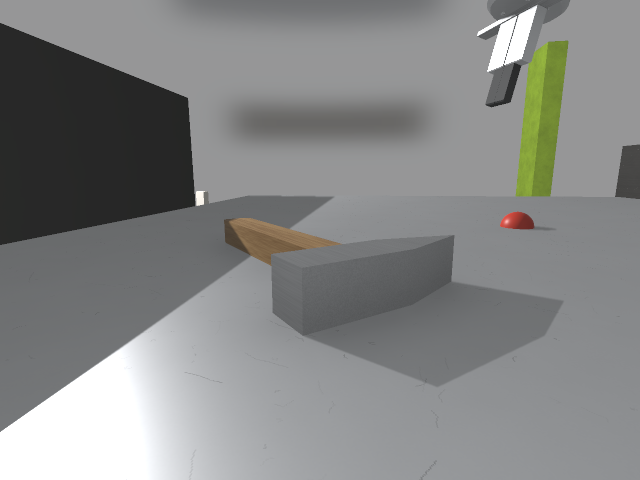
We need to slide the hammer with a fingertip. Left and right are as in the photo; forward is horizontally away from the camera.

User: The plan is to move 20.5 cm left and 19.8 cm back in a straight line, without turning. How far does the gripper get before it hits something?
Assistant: All the way
